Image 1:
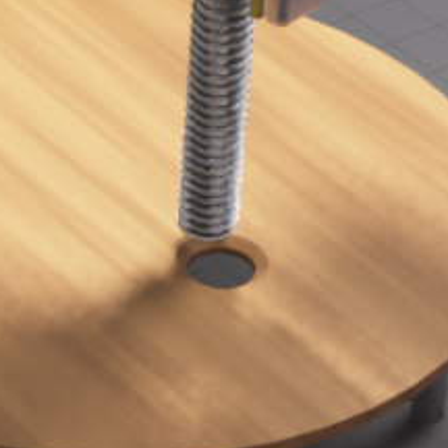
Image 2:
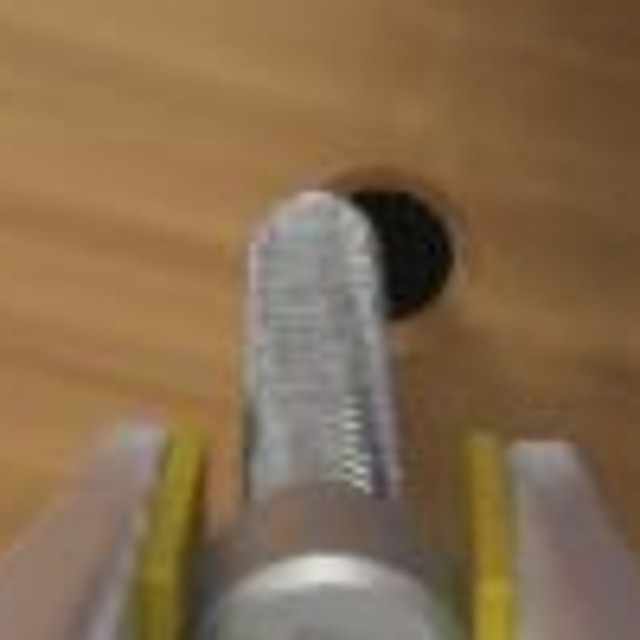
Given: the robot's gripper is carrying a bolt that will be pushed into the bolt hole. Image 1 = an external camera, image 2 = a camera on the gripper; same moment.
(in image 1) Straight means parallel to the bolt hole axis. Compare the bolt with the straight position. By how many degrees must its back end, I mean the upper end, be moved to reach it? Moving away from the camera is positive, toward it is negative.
+4°
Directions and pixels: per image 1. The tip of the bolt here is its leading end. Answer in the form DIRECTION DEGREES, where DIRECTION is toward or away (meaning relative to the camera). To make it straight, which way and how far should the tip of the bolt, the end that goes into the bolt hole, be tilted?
toward 4
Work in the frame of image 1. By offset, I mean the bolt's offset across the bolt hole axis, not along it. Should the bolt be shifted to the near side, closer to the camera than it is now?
Yes
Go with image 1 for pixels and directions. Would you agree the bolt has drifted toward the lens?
No
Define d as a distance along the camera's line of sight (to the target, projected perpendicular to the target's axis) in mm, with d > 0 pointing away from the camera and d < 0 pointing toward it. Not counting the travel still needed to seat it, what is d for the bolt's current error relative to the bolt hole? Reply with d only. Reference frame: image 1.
3.5
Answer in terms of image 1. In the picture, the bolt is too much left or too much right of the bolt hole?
Too much left
